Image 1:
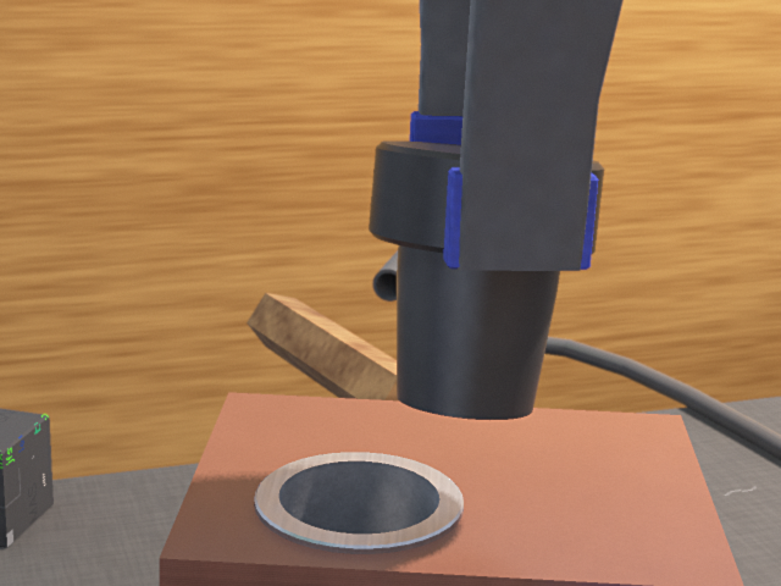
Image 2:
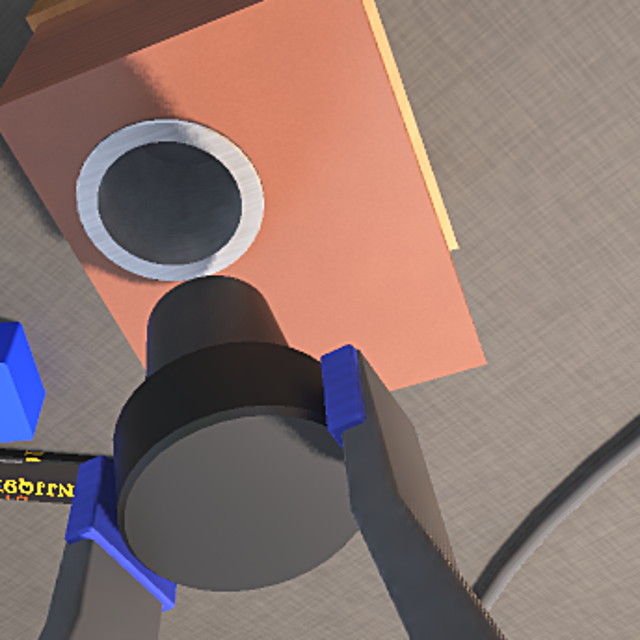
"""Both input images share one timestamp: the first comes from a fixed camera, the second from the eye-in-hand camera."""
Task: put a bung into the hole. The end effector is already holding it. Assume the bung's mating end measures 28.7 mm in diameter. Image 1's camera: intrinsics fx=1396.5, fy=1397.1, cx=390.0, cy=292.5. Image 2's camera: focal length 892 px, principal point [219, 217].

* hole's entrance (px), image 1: [359, 495]
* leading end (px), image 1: [464, 402]
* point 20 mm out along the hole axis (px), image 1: [362, 394]
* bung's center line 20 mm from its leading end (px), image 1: [475, 293]
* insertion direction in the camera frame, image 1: [-0.03, 0.95, 0.32]
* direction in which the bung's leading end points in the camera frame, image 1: [-0.09, 0.98, 0.15]
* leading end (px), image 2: [209, 327]
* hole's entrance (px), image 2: [169, 206]
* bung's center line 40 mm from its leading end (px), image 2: [244, 483]
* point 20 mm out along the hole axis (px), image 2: [160, 262]
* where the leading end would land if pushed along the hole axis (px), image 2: [213, 271]
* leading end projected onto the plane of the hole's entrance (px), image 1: [459, 496]

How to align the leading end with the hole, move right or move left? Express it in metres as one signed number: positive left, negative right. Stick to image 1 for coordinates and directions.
0.0184

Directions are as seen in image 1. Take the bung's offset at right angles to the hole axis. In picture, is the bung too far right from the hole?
Yes

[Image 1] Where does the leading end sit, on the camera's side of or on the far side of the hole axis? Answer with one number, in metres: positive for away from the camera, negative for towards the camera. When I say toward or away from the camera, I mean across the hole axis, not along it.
0.0015

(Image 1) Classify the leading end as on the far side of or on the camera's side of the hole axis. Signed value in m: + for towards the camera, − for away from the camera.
-0.0015

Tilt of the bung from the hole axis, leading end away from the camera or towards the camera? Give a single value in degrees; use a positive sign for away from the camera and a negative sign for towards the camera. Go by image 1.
-10

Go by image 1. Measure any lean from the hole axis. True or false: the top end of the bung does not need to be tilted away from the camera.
True

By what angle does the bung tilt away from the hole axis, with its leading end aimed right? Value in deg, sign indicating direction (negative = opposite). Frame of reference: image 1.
-3

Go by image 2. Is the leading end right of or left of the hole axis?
right
